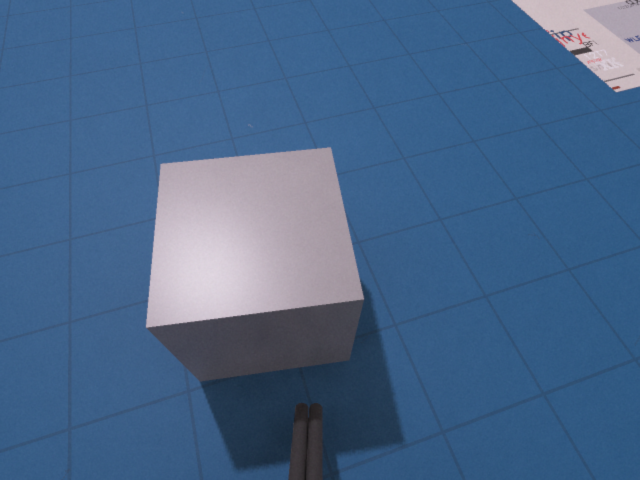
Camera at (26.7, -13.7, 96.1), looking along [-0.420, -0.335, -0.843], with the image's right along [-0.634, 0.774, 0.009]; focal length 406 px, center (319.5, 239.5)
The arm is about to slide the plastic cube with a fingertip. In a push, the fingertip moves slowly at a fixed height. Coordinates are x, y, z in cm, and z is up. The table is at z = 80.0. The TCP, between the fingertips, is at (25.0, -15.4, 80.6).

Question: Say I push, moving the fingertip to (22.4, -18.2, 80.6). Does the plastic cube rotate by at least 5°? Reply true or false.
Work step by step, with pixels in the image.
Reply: The push goes from (308, 419) to (296, 318).
In the image, it goes mostly up.
The center of mass is at (262, 269). Projected to the push's height, it's at (268, 296).
The push's line passes right of the center of mass.
Pushing up, right of the center of mass, turns it counterclockwise.
Answer: true

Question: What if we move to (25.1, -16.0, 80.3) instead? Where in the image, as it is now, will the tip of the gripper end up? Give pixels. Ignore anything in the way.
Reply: (294, 410)
